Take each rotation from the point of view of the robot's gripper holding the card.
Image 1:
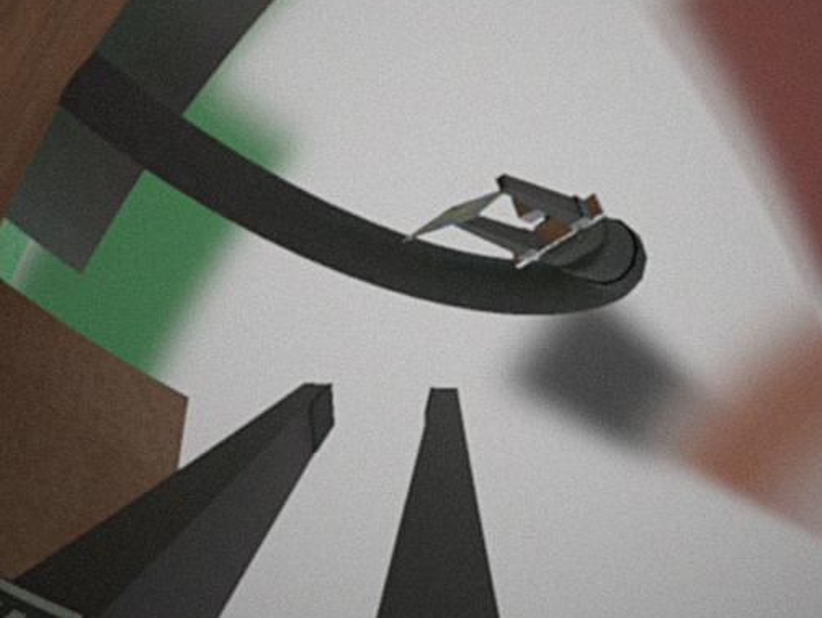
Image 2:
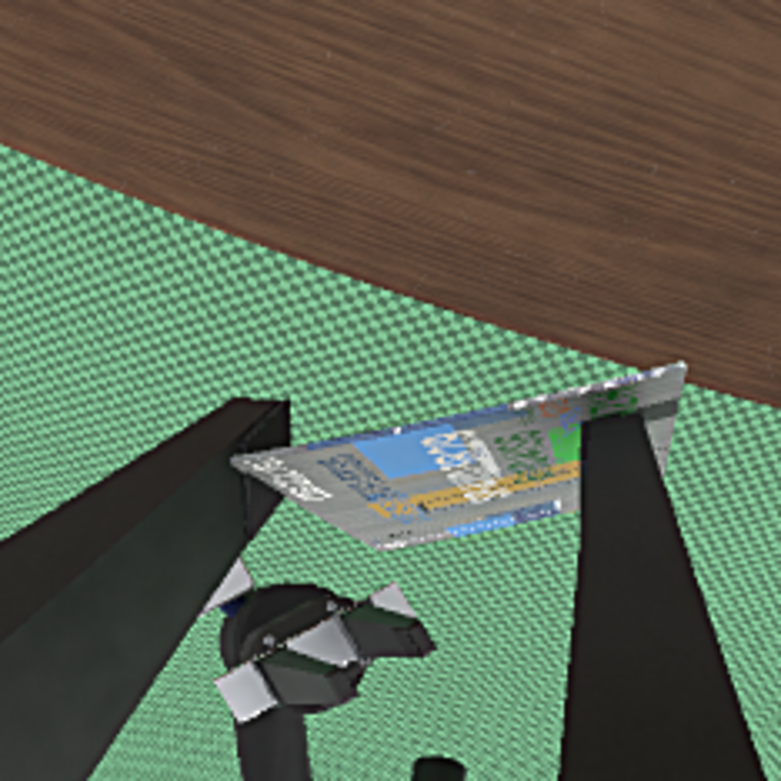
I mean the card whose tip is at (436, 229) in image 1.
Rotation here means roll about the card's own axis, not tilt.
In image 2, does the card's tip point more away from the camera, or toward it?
away
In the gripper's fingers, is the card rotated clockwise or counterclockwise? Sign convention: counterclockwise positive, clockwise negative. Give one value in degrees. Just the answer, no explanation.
+14
